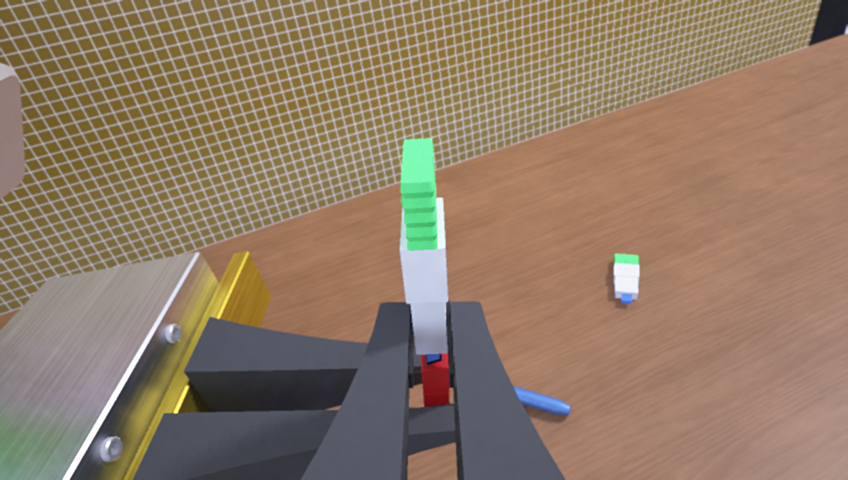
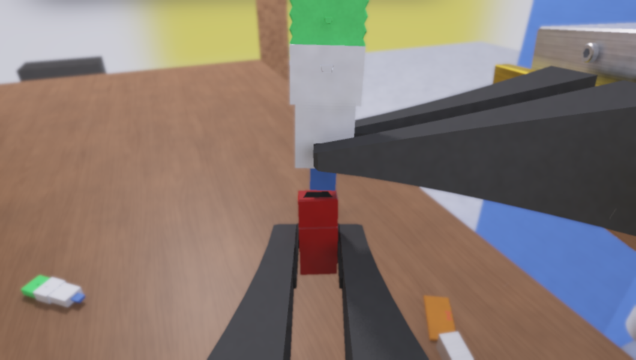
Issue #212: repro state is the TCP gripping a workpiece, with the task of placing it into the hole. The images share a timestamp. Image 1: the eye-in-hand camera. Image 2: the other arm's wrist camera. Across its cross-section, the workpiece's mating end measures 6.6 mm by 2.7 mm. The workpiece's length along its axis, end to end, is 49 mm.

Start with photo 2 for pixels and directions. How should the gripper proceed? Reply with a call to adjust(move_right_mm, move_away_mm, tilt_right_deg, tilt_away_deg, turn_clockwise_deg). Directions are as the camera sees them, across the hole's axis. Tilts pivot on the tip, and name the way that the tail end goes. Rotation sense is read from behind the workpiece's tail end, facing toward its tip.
adjust(-1.3, 0.1, -2, 1, -3)
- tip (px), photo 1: [433, 350]
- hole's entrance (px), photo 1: [433, 351]
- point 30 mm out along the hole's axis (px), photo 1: [429, 247]
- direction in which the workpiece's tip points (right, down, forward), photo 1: [0.07, 0.80, 0.60]
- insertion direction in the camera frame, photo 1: [0.04, 0.82, 0.58]
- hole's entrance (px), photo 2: [317, 194]
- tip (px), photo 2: [322, 188]
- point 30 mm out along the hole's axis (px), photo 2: [316, 77]
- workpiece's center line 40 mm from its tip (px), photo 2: [328, 22]
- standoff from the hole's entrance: 1.8 mm
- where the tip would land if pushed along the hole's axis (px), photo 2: [322, 194]
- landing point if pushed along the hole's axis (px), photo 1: [433, 356]

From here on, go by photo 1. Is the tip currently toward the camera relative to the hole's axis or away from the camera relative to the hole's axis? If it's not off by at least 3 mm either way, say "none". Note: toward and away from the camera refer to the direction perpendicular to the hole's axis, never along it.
none
